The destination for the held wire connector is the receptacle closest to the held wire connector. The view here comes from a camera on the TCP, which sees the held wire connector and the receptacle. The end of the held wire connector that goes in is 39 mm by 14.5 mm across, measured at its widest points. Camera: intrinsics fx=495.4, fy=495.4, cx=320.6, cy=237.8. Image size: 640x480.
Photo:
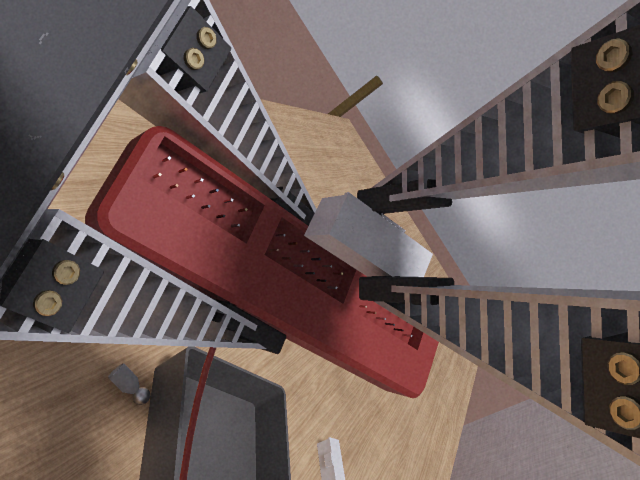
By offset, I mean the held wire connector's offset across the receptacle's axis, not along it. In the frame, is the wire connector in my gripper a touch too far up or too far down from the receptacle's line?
up

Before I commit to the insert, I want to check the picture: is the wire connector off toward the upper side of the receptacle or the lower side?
It's off toward the upper side in the picture.

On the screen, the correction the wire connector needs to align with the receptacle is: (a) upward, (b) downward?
(b) downward

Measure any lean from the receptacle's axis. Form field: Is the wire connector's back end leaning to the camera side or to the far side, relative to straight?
The back end leans 6° to the camera side.

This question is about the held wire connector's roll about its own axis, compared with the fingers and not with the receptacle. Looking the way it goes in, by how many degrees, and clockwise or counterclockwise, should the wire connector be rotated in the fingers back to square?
It should be rotated 29° counterclockwise back to square.

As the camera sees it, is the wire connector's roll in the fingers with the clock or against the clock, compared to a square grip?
with the clock

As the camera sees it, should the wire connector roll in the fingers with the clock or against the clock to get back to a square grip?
against the clock

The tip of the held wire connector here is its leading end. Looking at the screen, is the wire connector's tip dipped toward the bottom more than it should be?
No

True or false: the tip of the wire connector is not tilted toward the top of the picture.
False

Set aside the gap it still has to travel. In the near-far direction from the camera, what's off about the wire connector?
It's too far from the camera.

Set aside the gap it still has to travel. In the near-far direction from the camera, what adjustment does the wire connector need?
Move it nearer the camera.
